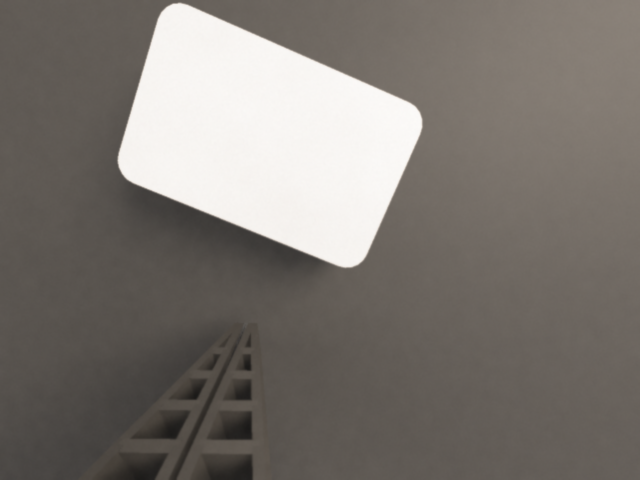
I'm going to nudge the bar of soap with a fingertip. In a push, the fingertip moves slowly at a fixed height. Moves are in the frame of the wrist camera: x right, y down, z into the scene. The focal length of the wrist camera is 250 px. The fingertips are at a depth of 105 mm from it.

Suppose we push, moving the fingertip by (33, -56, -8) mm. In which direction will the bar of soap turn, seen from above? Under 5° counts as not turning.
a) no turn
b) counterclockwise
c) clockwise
b
